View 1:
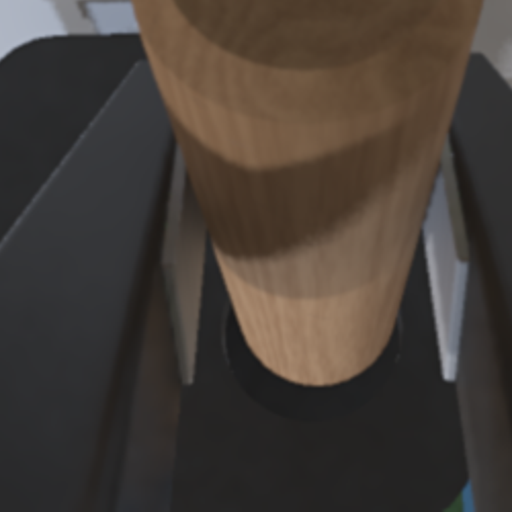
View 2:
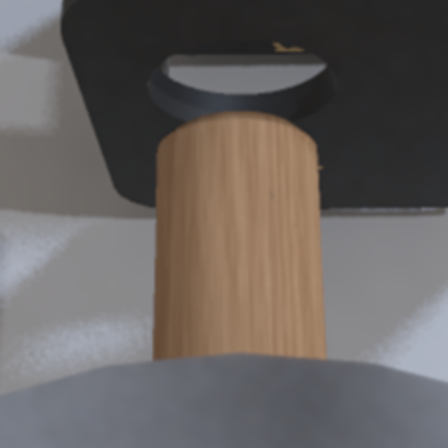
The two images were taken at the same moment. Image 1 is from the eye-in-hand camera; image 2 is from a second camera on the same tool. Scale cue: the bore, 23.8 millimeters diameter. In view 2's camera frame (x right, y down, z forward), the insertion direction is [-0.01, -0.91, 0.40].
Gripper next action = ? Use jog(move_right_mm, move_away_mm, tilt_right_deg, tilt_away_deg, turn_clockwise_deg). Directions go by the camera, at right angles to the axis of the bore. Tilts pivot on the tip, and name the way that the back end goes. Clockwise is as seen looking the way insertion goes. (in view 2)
jog(0.8, -1.1, 0, 0, 0)

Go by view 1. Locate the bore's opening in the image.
(311, 325)

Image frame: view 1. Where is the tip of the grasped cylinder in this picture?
(317, 306)

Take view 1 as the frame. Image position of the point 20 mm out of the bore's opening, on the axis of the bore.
(309, 287)

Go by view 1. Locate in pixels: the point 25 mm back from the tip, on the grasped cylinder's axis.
(315, 250)

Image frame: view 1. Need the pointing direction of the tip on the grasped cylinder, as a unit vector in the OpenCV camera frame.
[0.03, 0.48, 0.87]

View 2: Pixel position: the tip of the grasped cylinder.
(236, 138)

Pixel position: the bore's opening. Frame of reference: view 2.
(242, 89)

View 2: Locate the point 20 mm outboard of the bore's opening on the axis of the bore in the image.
(244, 241)

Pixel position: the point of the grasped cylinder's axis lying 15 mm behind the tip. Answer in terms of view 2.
(238, 255)

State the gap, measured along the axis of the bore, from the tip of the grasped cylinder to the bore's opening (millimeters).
6.4

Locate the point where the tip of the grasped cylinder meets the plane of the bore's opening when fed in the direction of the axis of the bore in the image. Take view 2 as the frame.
(236, 93)

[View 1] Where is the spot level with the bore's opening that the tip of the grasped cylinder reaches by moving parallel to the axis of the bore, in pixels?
(317, 317)

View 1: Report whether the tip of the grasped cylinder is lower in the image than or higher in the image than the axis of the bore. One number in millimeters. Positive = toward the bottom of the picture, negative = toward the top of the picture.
-1.1
